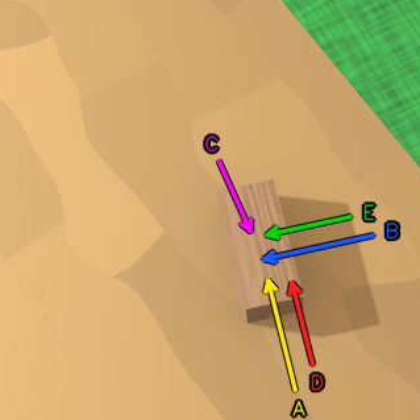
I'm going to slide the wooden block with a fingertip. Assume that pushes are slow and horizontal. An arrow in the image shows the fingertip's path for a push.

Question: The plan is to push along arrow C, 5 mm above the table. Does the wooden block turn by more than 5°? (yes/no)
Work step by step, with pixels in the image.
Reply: The push goes from (219, 161) to (250, 231).
In the image, it goes mostly down.
The center of mass is at (260, 250).
The push's line passes through the center of mass.
Pushing down, through the center of mass, slides it with almost no turn.
Answer: no
